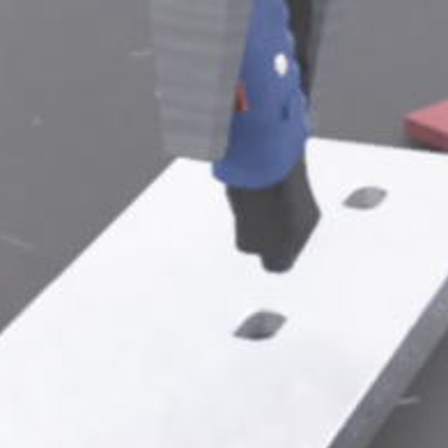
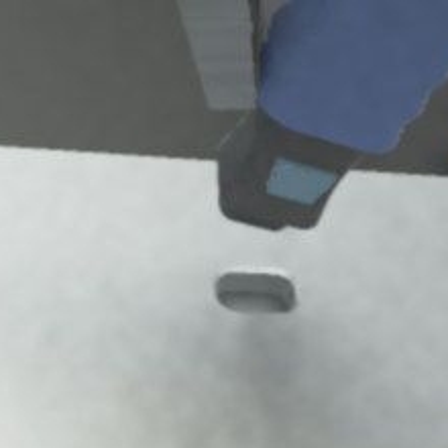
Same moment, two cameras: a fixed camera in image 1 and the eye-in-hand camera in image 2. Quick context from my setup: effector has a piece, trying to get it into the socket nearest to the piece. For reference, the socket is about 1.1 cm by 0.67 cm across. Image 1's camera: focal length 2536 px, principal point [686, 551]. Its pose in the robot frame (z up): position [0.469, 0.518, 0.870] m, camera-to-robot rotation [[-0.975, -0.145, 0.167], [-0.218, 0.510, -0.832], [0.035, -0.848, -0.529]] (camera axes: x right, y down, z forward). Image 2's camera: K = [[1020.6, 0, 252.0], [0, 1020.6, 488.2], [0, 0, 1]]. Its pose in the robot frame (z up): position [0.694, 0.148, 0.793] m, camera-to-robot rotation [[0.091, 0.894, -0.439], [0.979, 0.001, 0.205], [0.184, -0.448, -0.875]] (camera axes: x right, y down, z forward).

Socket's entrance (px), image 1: [260, 323]
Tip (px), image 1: [284, 255]
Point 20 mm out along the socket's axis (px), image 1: [253, 208]
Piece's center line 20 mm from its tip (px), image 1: [261, 152]
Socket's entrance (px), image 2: [257, 289]
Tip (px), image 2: [251, 210]
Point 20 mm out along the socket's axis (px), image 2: [288, 185]
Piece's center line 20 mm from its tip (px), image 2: [325, 99]
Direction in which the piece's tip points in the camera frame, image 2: [-0.41, 0.39, 0.82]
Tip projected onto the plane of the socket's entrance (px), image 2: [236, 267]
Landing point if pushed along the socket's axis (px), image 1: [287, 319]
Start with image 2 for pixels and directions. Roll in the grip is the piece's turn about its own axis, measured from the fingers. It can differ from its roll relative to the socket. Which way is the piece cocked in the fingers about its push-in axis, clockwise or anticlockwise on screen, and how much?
anticlockwise, 3°
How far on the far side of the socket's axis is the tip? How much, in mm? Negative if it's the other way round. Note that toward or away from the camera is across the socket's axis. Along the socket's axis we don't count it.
2.7
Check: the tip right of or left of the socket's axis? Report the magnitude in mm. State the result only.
3.5 mm left
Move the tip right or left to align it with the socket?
Right
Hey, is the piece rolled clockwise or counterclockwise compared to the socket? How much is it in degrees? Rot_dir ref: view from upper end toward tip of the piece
2° clockwise
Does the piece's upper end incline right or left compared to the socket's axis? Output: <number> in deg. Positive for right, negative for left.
14
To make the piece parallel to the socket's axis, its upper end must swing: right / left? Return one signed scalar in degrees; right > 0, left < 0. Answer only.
-14
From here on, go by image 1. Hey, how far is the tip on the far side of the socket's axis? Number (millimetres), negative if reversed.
1.0
